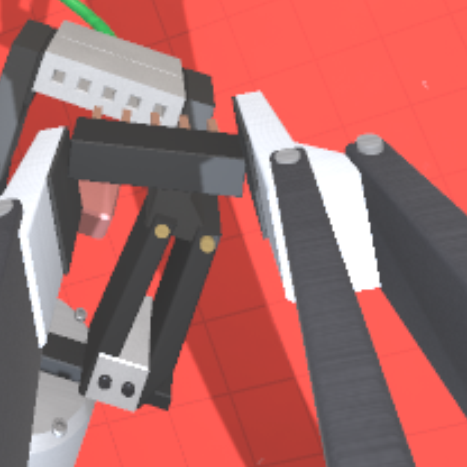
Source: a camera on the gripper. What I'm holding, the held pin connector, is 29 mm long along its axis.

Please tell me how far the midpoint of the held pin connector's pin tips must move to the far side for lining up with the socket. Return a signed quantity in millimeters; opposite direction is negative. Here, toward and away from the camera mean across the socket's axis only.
-0.6
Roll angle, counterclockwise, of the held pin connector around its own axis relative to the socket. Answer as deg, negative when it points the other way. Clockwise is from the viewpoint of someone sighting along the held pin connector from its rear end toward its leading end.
12
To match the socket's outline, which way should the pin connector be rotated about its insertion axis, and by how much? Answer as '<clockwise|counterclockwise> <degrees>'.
clockwise 12
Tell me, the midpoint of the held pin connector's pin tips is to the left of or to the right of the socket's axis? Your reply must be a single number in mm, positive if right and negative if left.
13.9
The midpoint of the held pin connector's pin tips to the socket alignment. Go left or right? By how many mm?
13.9 mm left
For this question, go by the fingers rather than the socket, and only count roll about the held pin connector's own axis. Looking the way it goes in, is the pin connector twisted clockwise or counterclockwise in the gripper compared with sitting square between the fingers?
It's twisted clockwise in the gripper.
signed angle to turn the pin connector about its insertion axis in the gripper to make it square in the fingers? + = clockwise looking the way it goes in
-17°
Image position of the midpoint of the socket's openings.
[108, 94]
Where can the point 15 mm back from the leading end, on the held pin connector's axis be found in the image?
[155, 141]
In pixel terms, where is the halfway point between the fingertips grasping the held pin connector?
[157, 152]
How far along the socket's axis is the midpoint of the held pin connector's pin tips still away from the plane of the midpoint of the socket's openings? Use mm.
10.7 mm
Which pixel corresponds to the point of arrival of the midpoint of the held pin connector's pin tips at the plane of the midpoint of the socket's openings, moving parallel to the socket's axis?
[154, 101]
